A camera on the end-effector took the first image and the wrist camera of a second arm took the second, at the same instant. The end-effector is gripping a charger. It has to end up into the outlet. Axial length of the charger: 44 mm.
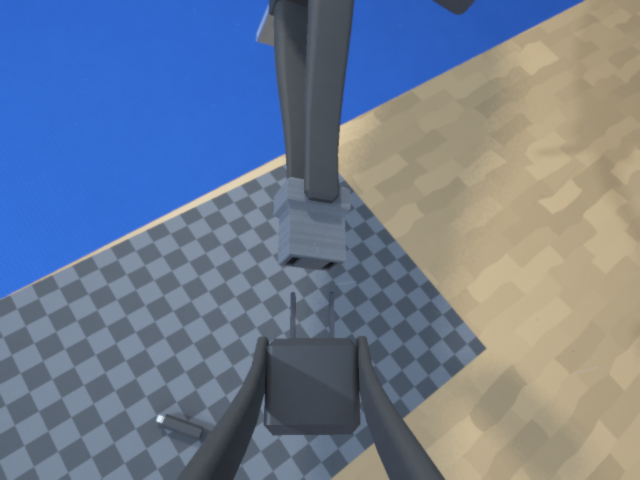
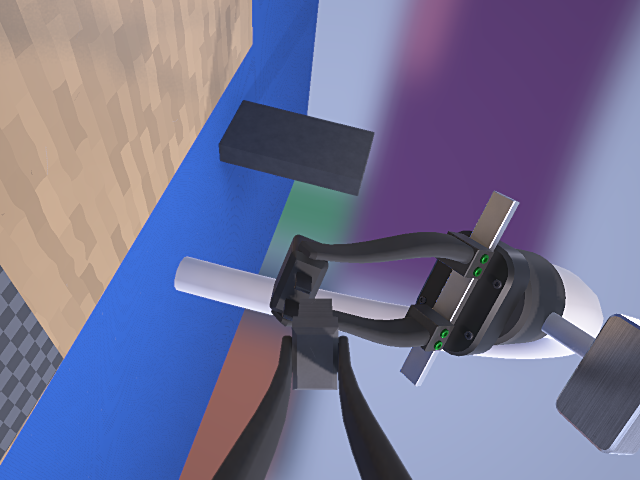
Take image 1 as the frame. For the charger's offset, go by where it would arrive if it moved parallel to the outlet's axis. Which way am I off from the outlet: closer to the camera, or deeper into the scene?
Deeper into the scene.
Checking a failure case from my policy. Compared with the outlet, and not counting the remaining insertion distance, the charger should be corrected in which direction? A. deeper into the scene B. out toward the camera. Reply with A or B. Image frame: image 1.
B
